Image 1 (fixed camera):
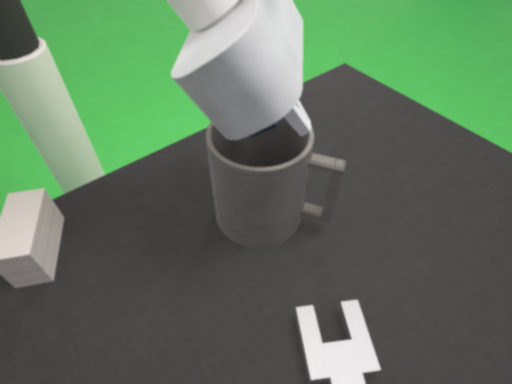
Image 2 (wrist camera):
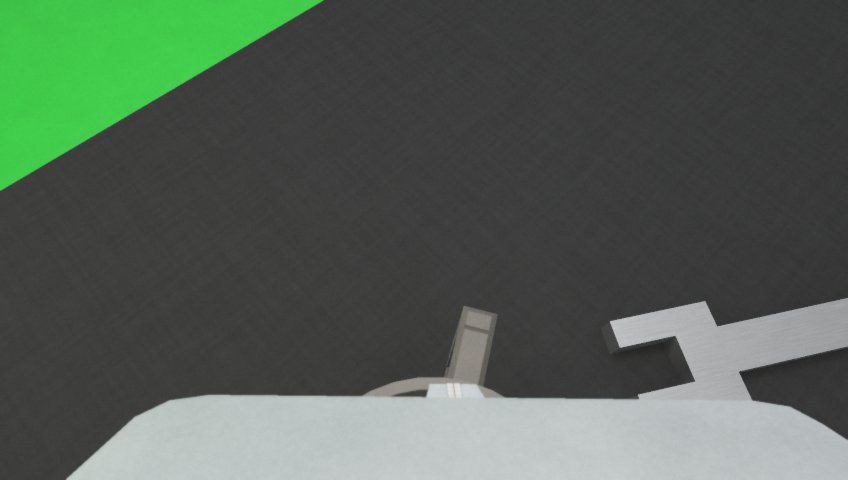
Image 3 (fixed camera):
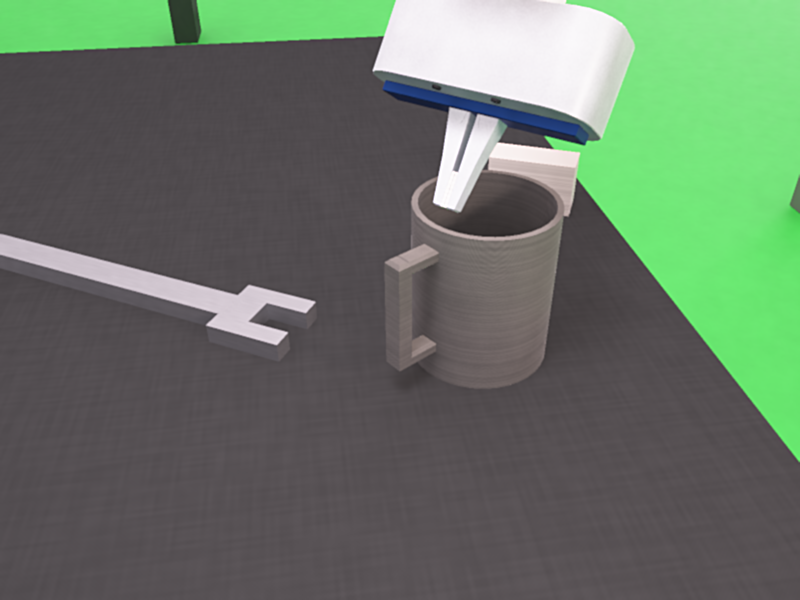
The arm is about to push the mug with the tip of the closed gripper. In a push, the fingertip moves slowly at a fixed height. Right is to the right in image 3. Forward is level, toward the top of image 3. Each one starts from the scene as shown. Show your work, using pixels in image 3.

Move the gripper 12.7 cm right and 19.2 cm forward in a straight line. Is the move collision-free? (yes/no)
Path of the gripper's tip: (446, 208) to (604, 85)
Height above the table: 11.1 cm to 11.1 cm
Nothing is in the way.
Answer: yes

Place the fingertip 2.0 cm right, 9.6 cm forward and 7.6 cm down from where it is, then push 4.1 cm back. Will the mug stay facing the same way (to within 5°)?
Center of mass: (474, 291)
Path: (464, 241) to (469, 273)
The line of the push goes through the center of mass.
That leaves almost no lever to turn it.
Answer: Yes

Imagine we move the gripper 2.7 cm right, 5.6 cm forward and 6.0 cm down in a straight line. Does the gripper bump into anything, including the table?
Path of the gripper's tip: (446, 208) to (480, 251)
Height above the table: 11.1 cm to 5.1 cm
After 5.6 cm, a finger hits the mug at (478, 172).
Answer: Yes

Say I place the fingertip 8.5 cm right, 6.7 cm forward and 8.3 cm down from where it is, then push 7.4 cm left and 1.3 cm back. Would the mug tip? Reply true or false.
Center of mass: (474, 291)
Path: (564, 271) to (455, 283)
The push is 2.8 cm up, and the edge of the base is 3.7 cm past the center of mass.
Tipping takes table friction over about 1.3, and most tables have less.
Answer: false

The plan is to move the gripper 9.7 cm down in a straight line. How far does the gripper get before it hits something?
Path of the gripper's tip: (446, 208) to (441, 352)
Height above the table: 11.1 cm to 1.4 cm
After 1.2 cm, a finger hits the mug at (434, 224).
Answer: About 1.2 cm
